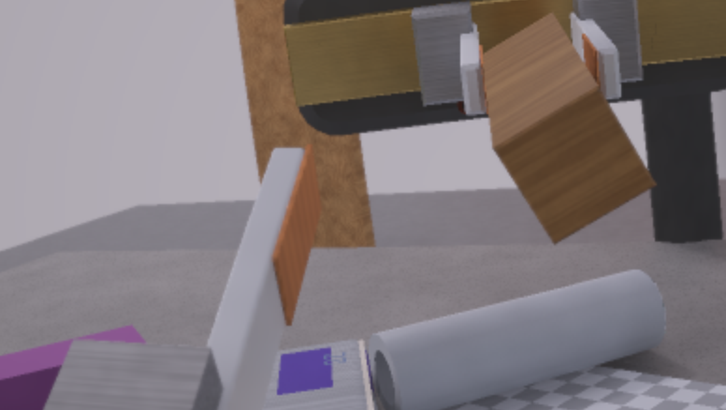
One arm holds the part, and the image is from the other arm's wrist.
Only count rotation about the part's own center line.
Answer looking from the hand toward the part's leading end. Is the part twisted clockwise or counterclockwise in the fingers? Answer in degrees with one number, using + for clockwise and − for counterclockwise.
25
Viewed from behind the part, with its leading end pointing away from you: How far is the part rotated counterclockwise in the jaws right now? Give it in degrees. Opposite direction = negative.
-25
